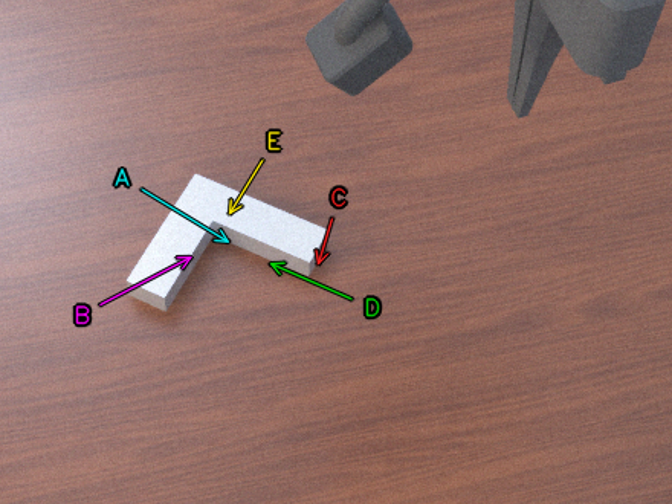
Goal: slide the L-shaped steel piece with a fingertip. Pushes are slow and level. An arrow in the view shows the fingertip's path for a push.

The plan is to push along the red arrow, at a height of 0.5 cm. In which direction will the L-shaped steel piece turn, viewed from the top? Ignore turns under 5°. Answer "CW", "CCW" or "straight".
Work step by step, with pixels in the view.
The push goes from (332, 218) to (318, 263).
In the view, it goes mostly down.
The center of mass is at (219, 237).
The push's line passes right of the center of mass.
Pushing down, right of the center of mass, turns it clockwise.
Answer: CW
